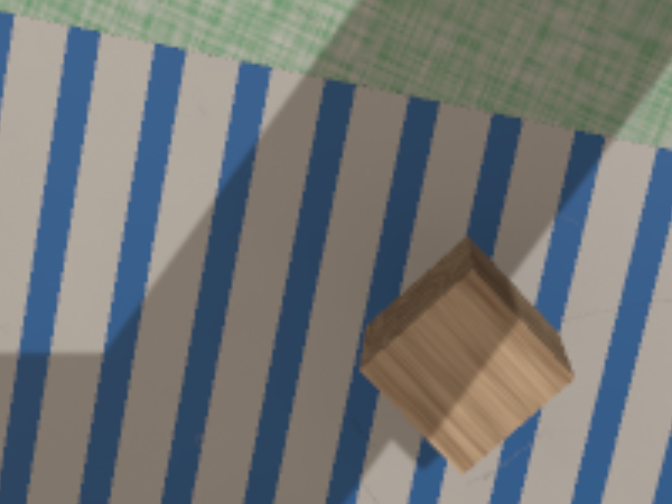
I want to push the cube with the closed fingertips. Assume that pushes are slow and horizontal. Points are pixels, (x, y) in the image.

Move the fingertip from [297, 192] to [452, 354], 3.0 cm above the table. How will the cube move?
It slides along with almost no turn.
